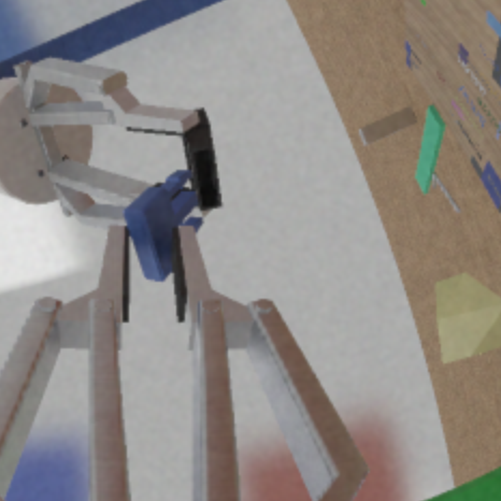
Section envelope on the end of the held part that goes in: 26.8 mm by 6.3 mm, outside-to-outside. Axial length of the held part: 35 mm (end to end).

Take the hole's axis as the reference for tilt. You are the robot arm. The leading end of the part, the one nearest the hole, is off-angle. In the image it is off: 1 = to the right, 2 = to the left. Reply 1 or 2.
1
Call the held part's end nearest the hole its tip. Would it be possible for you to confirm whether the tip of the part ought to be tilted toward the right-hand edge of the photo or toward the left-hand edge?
It ought to be tilted toward the left-hand edge.
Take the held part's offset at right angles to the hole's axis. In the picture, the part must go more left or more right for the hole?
More right
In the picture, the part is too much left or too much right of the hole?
Too much left
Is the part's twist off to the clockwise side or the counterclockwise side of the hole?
counterclockwise
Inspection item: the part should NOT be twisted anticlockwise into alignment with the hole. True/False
True
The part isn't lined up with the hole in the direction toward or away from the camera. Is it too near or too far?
Too near
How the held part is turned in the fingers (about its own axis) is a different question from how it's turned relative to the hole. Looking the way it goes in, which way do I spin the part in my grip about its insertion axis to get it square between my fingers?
Clockwise
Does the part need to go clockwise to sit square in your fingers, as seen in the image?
Yes
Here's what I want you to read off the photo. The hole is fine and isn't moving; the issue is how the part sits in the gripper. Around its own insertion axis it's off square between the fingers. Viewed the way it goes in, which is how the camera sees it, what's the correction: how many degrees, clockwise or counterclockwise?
20.6 degrees clockwise
